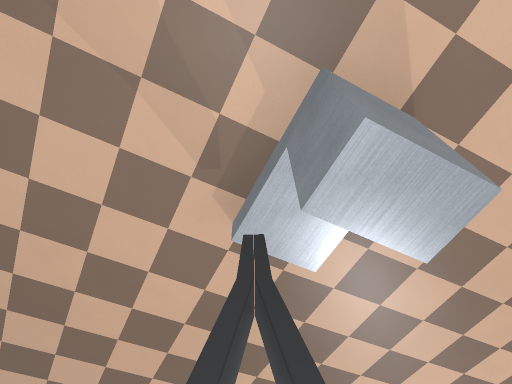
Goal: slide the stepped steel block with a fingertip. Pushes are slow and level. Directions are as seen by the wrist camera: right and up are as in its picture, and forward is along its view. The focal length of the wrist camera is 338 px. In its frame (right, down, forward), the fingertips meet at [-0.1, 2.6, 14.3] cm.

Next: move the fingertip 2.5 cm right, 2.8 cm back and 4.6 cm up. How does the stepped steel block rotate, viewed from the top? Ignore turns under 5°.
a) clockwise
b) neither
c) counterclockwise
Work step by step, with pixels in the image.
The push goes from [253, 253] to [326, 133].
In the image, it goes mostly up.
The center of mass is at [344, 174]. Projected to the push's height, it's at [349, 183].
The push's line passes left of the center of mass.
Pushing up, left of the center of mass, turns it clockwise.
Answer: a

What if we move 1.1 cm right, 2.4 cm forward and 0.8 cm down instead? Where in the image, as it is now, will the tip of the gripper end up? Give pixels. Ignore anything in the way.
[276, 261]

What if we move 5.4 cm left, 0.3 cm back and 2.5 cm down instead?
[123, 315]
